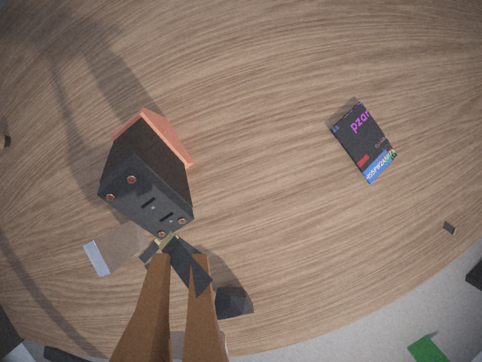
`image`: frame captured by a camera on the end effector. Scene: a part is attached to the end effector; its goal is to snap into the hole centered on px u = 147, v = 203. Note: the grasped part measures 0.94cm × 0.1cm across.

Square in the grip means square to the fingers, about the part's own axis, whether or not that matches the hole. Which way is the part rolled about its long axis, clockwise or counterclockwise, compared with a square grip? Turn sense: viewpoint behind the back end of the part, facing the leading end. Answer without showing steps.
Counterclockwise
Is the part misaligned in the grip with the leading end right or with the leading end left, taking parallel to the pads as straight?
Left
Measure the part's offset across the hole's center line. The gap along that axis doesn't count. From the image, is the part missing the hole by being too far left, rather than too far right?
No
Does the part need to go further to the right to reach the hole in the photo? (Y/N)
N
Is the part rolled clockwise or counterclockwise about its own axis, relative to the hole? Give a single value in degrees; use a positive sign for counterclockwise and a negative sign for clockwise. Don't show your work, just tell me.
0
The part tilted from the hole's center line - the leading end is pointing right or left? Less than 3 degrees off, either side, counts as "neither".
Left
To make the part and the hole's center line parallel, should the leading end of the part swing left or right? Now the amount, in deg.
Right, 18 degrees
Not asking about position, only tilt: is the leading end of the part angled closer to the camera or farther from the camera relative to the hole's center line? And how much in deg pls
Farther, 18 degrees
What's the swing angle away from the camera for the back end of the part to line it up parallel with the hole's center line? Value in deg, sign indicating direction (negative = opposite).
18
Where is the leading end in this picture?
[165, 239]
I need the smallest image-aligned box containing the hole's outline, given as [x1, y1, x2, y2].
[140, 197, 155, 208]
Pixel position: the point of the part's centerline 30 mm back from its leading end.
[197, 280]
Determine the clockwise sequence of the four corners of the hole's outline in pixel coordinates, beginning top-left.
[140, 207], [153, 197], [155, 199], [142, 208]
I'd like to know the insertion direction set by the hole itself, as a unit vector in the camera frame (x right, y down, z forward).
[-0.31, -0.60, 0.74]
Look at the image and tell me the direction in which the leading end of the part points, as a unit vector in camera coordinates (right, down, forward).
[-0.63, -0.31, 0.71]
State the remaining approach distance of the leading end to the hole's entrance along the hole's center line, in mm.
25 mm
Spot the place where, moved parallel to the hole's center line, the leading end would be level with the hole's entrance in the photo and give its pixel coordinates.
[162, 202]
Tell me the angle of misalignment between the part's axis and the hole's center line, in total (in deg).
25 degrees
